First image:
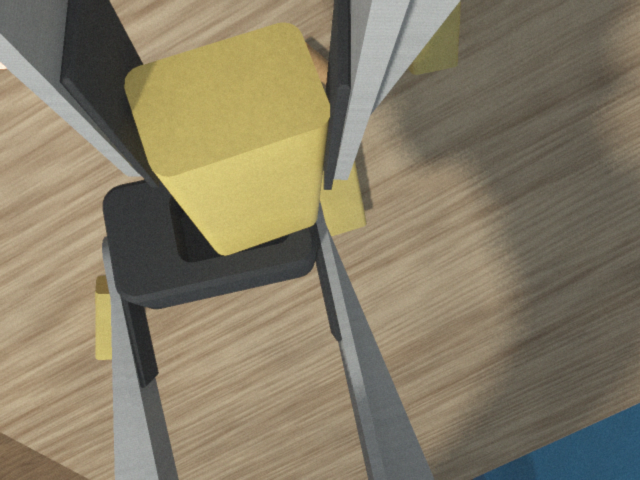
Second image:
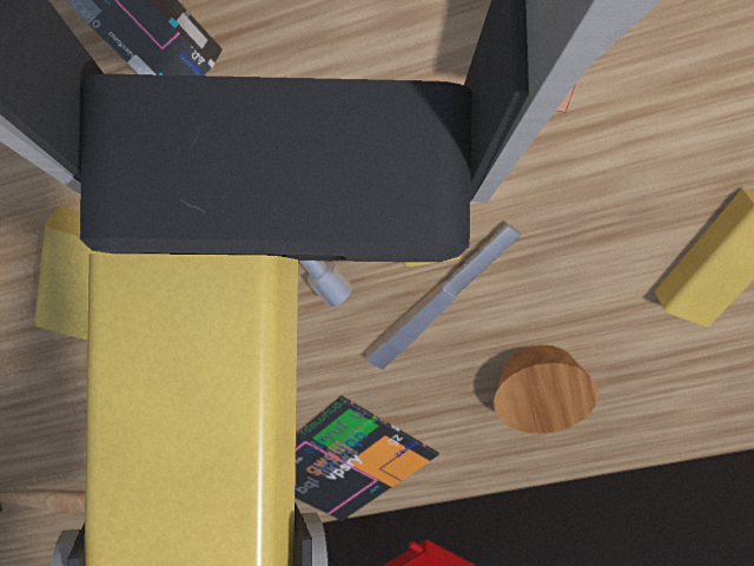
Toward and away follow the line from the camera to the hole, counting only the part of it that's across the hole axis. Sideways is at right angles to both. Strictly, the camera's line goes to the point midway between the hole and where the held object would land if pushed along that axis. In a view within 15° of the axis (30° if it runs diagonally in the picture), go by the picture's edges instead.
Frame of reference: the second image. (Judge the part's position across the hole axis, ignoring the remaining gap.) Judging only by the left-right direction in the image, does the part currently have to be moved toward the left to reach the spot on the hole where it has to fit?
No
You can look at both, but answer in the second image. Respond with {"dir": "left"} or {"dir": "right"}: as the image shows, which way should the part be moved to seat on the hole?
{"dir": "right"}
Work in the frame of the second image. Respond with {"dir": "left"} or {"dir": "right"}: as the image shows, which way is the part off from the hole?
{"dir": "left"}
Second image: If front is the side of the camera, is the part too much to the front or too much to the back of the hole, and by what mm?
Too much to the back, 1.9 mm.
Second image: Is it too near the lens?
No
